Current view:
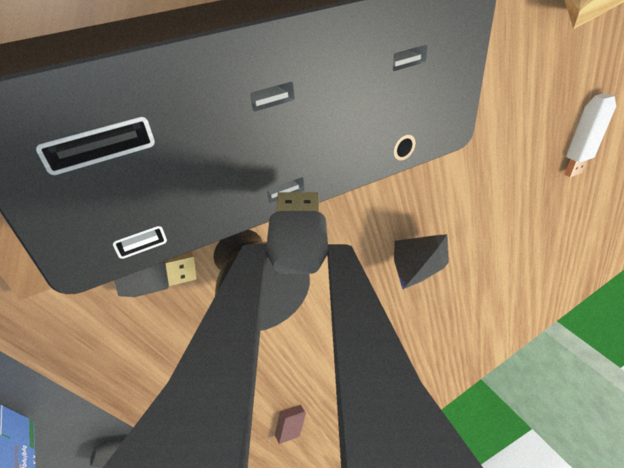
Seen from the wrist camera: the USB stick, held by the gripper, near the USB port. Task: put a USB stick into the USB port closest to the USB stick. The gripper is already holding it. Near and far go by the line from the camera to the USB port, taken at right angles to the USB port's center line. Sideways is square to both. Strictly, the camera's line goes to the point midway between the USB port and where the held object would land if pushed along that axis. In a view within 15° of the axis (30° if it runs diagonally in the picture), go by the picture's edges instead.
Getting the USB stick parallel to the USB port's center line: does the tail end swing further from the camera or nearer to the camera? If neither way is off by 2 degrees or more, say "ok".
further
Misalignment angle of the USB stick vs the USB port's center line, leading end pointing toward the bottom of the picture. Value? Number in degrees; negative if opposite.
-22
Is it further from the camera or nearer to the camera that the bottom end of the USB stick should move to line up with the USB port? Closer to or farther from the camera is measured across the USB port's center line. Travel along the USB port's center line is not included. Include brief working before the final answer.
Leading end at (298, 198), USB port at (286, 190)
Gap along the axis ≈ 8.8 mm
Pushed straight in, it lands at (285, 185)
Its miss has a component of 3.9 px nearer to the camera
Scale that way ≈ 2.57 px/mm
Offset = 3.9 / 2.57 = 1.5 mm
Final answer: further
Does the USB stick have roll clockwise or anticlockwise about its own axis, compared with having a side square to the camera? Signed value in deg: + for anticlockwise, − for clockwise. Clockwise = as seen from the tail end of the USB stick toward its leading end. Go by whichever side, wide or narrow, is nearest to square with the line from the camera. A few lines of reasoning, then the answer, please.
Across its leading end, its midline runs from (277, 198) to (318, 198)
Square to the camera, that would run from (277, 197) to (318, 198)
So it's rolled about 1° anticlockwise
Final answer: 1
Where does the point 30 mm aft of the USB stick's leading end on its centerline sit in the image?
(297, 262)
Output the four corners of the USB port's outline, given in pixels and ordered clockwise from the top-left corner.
(266, 189), (303, 176), (304, 190), (269, 203)
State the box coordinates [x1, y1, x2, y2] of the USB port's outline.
[266, 176, 304, 203]
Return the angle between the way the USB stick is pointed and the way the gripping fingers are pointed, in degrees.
0 degrees
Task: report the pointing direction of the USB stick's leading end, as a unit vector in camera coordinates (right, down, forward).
[0.00, -0.62, 0.78]
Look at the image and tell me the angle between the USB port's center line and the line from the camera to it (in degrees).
37 degrees
